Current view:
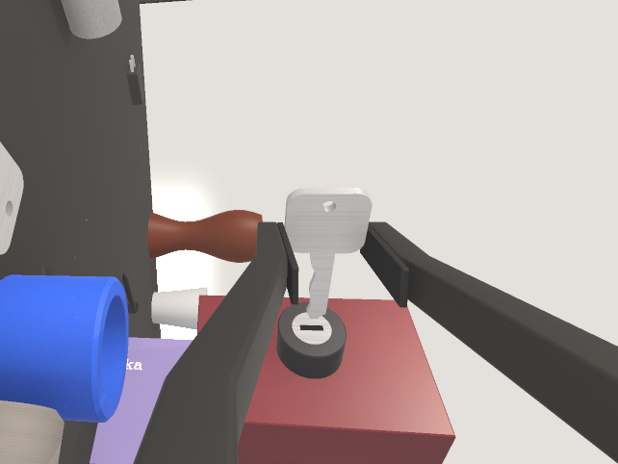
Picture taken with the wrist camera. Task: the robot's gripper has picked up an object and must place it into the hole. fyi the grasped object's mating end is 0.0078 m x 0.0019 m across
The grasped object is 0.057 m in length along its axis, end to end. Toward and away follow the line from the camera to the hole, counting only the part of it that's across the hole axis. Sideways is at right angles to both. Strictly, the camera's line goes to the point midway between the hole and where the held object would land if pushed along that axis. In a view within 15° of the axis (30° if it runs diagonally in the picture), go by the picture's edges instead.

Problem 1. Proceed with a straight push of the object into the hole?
Yes. It's lined up and straight, so slide it straight in.
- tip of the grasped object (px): [313, 316]
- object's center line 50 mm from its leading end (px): [327, 208]
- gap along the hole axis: 6.7 mm
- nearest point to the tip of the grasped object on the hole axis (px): [313, 316]
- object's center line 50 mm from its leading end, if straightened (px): [327, 209]
